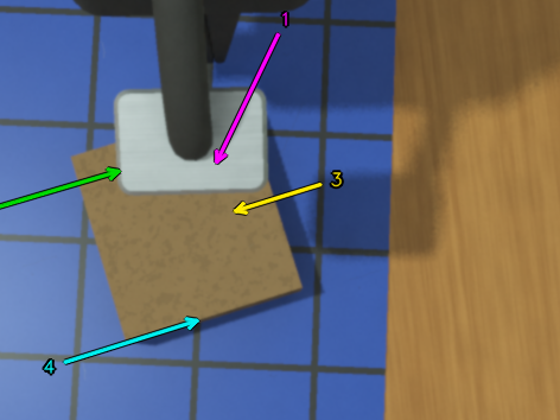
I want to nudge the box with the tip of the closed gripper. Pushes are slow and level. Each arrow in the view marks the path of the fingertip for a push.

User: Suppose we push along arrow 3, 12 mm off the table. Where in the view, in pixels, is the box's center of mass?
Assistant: [187, 225]

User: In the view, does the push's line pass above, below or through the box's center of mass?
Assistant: Through it

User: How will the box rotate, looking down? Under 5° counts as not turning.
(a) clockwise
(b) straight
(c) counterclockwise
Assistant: b
